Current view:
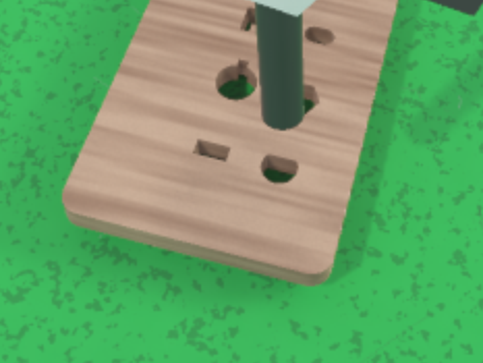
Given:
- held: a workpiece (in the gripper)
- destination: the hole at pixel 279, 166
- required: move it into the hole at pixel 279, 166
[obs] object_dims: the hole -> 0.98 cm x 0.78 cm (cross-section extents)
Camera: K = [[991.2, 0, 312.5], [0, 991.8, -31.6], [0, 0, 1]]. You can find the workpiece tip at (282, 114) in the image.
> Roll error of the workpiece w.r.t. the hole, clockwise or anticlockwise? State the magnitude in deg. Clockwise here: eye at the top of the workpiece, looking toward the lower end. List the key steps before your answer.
Across its lower end, its midline runs from (261, 114) to (304, 115)
Matched to the hole, that would run from (262, 111) to (303, 118)
So it's rolled about 10° anticlockwise
Answer: anticlockwise, 10 degrees
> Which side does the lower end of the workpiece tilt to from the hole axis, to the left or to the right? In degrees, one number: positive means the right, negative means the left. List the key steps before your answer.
Lower end at (282, 114)
20 mm back along its center line: (280, 48)
If it were straight, that would be at (285, 62)
The difference has a component of 6.2 px to the left
At about 4.87 px/mm, that's 6.2 / 4.87 = 1.3 mm
Its top leans asin(1.3 / 20) = 4° that way, so its lower end points to the right
Answer: 4
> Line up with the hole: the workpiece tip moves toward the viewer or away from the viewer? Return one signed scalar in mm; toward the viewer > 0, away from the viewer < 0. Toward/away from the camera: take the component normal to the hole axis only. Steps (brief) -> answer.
Lower end at (282, 114), hole at (279, 166)
Gap along the axis ≈ 43.5 mm
Pushed straight in, it lands at (278, 206)
Its miss has a component of 40.0 px toward the viewer
Scale that way ≈ 3.53 px/mm
Offset = 40.0 / 3.53 = 11.3 mm
Answer: -11.3
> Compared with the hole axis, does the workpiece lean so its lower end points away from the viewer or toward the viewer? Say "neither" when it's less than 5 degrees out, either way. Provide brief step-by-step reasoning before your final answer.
Lower end at (282, 114)
20 mm back along its center line: (280, 48)
If it were straight, that would be at (285, 62)
The difference has a component of 14.4 px away from the viewer
At about 3.99 px/mm, that's 14.4 / 3.99 = 3.6 mm
Its top leans asin(3.6 / 20) = 10° that way, so its lower end points toward the viewer
Answer: toward
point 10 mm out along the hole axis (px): (280, 147)
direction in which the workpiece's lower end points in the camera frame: [0.01, 0.78, 0.63]
